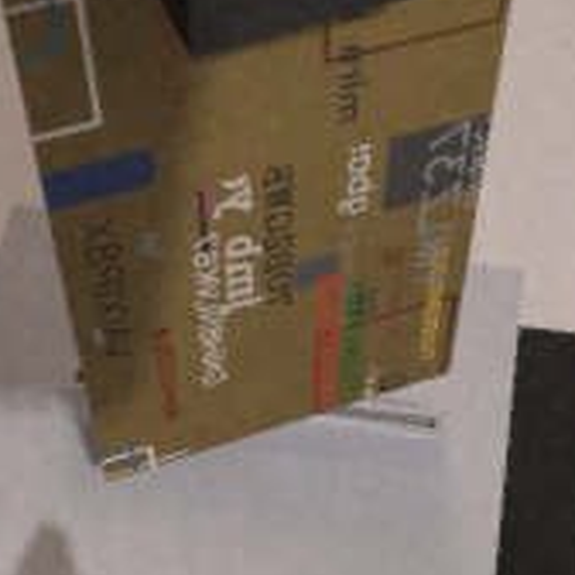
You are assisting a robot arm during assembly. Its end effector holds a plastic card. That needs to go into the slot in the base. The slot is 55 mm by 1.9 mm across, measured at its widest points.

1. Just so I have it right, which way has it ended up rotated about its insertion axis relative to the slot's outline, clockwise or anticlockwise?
Anticlockwise
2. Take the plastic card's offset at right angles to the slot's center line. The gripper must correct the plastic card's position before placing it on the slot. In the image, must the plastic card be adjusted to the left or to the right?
To the left
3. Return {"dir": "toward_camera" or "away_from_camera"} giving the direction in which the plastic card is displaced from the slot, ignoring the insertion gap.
{"dir": "toward_camera"}
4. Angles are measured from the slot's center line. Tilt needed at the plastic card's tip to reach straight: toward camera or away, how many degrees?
Away, 2°
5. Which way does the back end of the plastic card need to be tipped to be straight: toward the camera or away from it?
The back end needs to be tipped toward the camera.
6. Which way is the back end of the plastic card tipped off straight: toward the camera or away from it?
The back end is tipped away from the camera.
